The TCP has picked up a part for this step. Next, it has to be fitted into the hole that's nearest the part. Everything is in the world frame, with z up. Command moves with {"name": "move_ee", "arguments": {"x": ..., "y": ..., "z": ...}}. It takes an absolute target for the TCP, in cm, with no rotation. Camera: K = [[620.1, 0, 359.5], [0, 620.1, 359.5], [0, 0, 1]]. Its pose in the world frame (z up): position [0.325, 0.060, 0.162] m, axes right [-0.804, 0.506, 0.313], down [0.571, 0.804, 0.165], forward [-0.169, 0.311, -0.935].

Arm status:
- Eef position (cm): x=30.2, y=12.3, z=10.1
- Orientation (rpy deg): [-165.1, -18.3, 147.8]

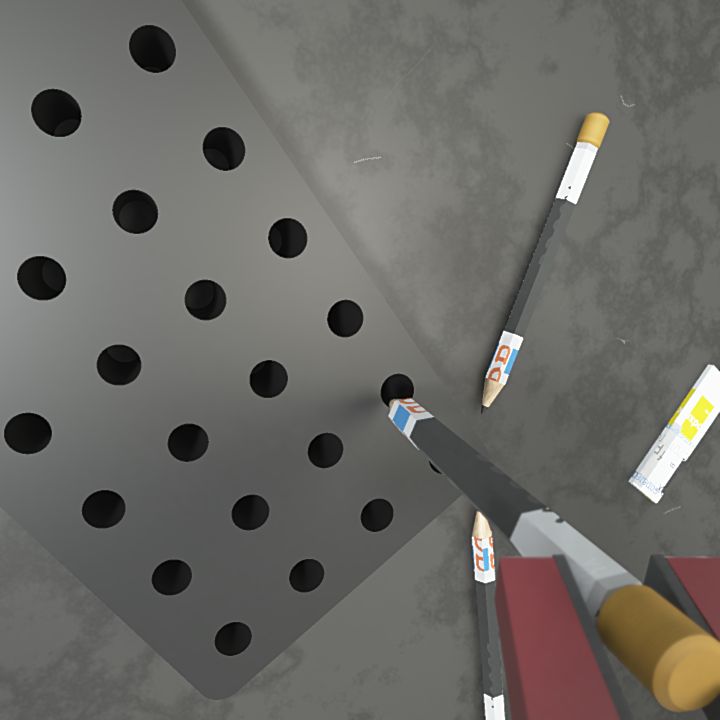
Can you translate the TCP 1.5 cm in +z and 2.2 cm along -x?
{"name": "move_ee", "arguments": {"x": 28.0, "y": 12.3, "z": 11.6}}

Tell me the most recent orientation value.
[-165.1, -18.3, 147.8]

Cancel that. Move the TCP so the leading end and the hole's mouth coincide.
{"name": "move_ee", "arguments": {"x": 29.8, "y": 12.3, "z": 9.7}}
